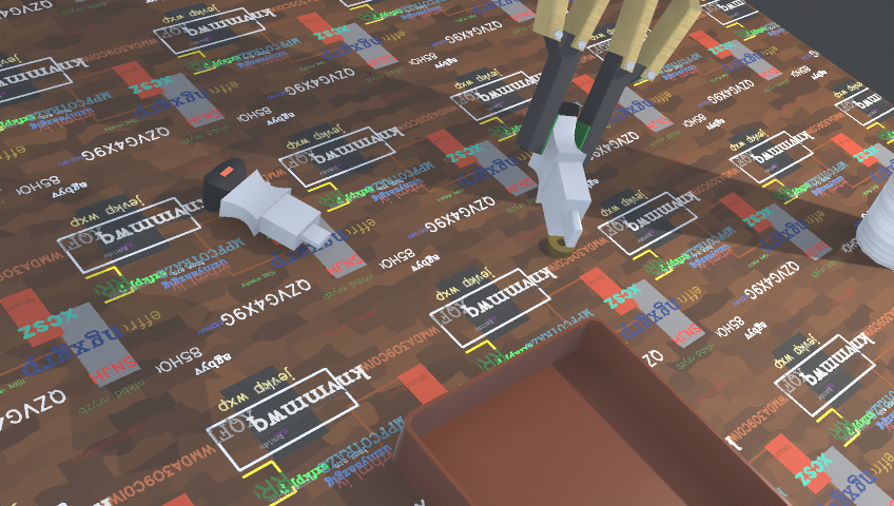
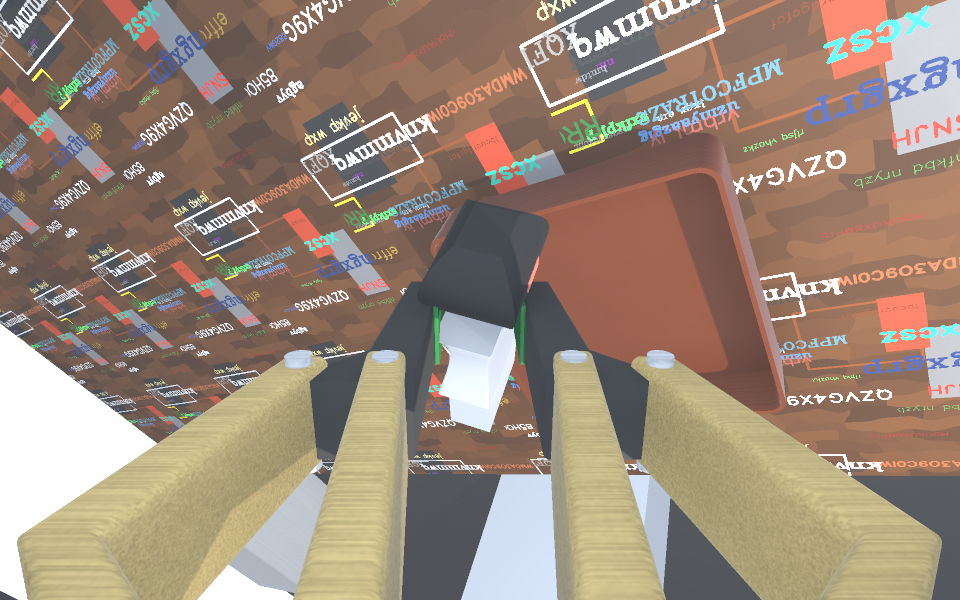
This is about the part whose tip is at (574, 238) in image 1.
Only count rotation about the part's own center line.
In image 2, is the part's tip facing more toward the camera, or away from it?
away
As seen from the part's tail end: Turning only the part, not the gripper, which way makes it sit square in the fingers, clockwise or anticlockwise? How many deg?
anticlockwise, 18.6°
